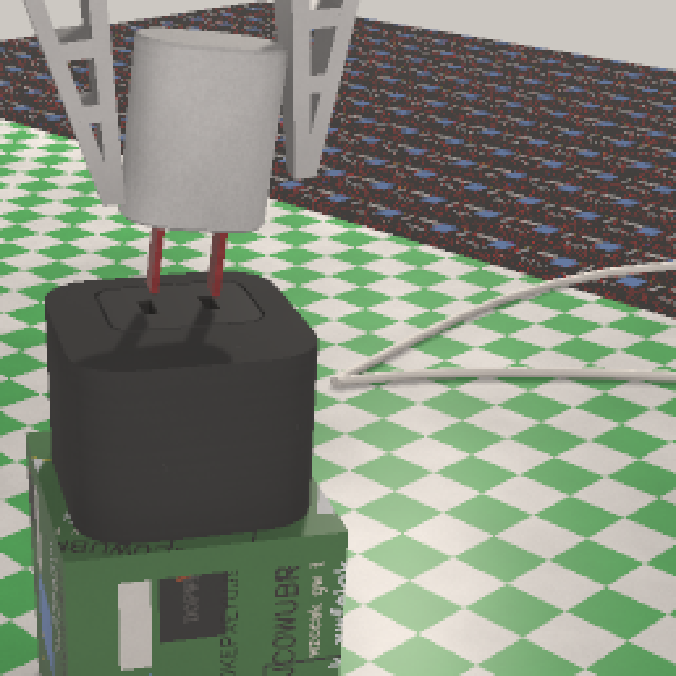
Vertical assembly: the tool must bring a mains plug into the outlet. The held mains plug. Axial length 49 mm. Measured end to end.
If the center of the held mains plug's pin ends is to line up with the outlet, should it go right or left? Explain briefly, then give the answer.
Leading end at (182, 291), outlet at (178, 304)
Gap along the axis ≈ 2.8 mm
Pushed straight in, it lands at (182, 304)
Its miss has a component of 4.1 px right
Scale that way ≈ 4.9 px/mm
Offset = 4.1 / 4.9 = 0.8 mm
Answer: left

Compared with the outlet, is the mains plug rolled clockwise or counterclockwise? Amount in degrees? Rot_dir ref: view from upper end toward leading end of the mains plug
2 degrees clockwise

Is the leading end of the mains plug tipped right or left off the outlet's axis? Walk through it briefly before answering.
Leading end at (182, 291)
30 mm back along its center line: (199, 142)
If it were straight, that would be at (182, 142)
The difference has a component of 17.1 px right
At about 5.18 px/mm, that's 17.1 / 5.18 = 3.3 mm
Its upper end leans asin(3.3 / 30) = 6° that way, so its leading end points left
Answer: left

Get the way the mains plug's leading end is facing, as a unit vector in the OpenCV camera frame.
[-0.11, 0.88, 0.45]

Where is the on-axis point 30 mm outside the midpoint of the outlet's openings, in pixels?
(178, 157)

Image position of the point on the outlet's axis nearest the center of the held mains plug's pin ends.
(178, 291)

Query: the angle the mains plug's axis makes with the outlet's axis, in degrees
7
